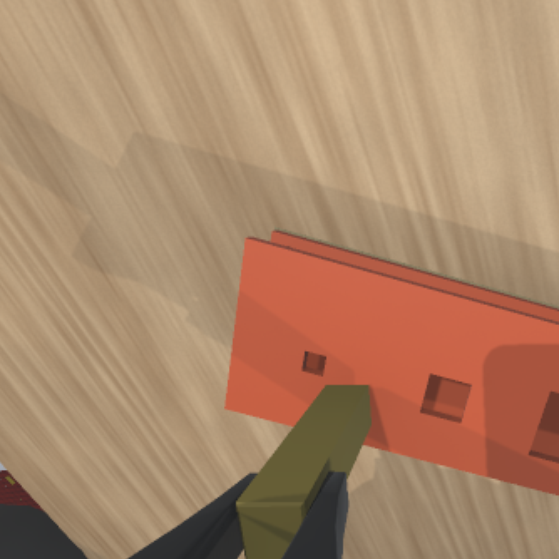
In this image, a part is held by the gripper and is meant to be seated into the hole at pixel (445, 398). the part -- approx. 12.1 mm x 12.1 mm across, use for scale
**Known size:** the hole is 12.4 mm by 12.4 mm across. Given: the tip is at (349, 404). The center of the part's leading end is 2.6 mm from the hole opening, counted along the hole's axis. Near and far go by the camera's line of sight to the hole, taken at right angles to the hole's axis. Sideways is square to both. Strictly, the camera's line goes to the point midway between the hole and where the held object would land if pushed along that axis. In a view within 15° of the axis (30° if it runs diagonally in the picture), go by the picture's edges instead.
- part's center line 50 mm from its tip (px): (302, 484)
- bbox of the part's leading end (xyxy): [328, 385, 369, 422]
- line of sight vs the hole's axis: 21°
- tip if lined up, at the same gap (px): (444, 402)
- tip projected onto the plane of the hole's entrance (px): (351, 401)
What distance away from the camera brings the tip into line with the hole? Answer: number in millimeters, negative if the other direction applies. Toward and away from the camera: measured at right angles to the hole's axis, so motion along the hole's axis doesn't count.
-12
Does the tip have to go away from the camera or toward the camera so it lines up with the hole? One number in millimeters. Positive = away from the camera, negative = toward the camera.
-12
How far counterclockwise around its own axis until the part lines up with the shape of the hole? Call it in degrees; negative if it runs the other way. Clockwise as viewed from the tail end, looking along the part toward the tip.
-16
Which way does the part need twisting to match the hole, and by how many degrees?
Clockwise, 16°
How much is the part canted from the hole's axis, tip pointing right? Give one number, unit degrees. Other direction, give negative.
-1
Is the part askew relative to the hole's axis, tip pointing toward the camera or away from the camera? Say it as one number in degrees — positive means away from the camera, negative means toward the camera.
2
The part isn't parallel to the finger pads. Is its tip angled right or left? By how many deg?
0°
